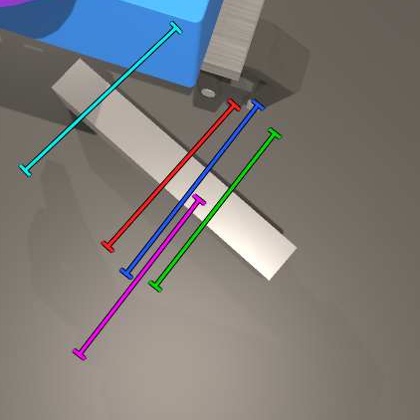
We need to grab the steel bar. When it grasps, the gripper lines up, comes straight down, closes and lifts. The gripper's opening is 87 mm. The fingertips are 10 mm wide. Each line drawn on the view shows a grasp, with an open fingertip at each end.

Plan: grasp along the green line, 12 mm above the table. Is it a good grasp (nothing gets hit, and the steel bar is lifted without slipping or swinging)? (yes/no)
yes
